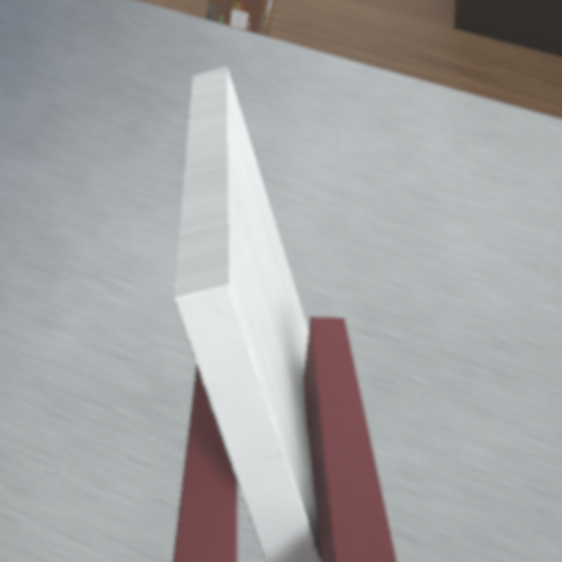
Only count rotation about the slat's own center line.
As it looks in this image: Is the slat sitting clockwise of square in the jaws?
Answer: no
